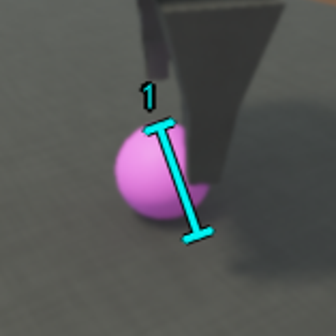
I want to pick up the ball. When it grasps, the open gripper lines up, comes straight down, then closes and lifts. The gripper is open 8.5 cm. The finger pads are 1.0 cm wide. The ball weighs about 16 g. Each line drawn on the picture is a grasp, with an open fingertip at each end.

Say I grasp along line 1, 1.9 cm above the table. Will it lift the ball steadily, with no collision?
Yes.
